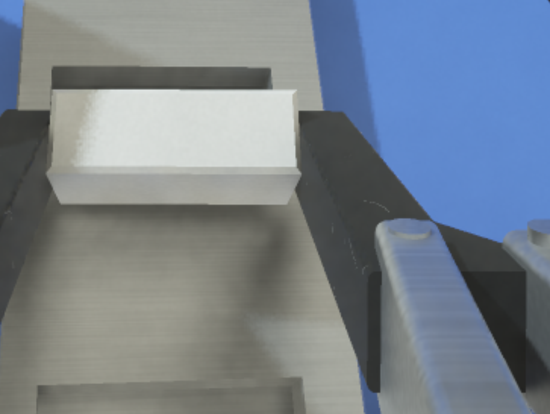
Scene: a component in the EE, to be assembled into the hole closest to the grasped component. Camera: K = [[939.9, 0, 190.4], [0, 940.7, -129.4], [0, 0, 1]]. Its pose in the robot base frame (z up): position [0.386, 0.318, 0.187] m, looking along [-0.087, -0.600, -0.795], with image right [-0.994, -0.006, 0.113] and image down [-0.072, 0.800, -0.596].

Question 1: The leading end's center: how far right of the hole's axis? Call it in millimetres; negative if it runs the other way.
4.6
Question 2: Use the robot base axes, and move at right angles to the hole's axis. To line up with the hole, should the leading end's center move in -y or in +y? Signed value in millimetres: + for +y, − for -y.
-13.4
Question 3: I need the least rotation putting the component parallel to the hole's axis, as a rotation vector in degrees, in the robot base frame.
[6, -5, 0]
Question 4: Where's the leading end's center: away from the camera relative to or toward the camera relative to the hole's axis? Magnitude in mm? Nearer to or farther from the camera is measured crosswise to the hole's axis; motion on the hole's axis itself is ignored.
Toward, 12.7 mm
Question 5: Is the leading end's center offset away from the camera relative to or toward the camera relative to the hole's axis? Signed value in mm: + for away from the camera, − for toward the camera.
-12.7
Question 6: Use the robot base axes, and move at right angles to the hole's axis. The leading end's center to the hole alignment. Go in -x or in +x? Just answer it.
+x
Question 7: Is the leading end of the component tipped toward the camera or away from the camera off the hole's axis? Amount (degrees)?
Away, 7°
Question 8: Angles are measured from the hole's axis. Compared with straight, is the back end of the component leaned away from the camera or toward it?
Toward the camera
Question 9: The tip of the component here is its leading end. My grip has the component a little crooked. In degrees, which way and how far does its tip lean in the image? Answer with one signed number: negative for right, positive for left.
-4°
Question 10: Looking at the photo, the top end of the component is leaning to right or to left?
left
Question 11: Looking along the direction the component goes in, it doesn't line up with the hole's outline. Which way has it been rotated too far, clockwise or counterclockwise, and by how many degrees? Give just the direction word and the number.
clockwise 2
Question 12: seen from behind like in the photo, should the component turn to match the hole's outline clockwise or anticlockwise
anticlockwise
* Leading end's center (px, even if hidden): (174, 166)
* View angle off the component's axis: 14°
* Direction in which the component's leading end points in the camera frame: [-0.02, 0.51, 0.86]
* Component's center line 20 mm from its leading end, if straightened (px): (186, 124)
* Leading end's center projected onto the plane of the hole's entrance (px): (171, 176)
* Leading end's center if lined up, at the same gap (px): (166, 96)
